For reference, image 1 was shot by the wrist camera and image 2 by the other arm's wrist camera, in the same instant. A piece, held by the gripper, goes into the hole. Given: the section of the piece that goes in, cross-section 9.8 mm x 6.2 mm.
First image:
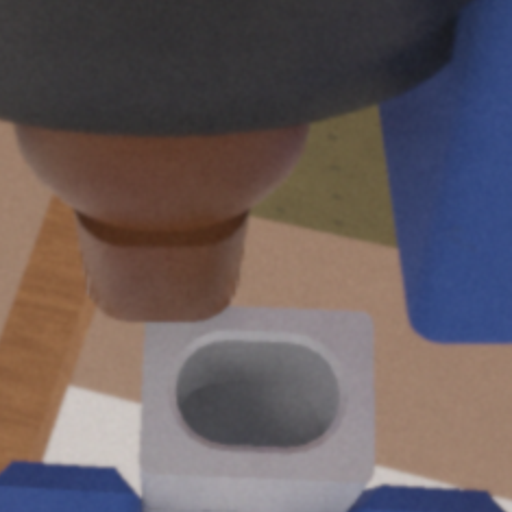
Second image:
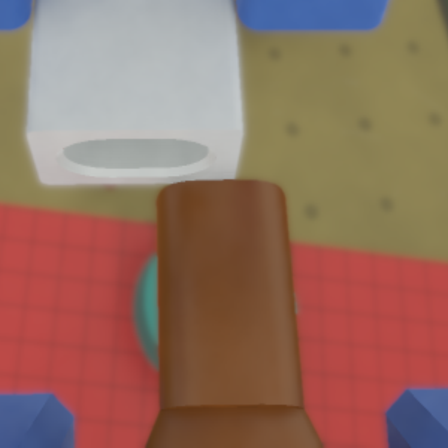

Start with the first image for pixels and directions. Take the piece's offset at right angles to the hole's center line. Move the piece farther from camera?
No

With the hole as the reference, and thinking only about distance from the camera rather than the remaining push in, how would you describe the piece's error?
Further from the camera than the target

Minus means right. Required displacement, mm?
-7 mm

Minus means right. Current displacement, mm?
7 mm

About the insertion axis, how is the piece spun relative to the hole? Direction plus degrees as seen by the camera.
CCW 2°

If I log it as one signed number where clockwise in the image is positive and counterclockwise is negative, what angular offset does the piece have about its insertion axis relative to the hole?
-2°

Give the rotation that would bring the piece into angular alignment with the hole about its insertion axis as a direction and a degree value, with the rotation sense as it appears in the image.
clockwise 2 deg
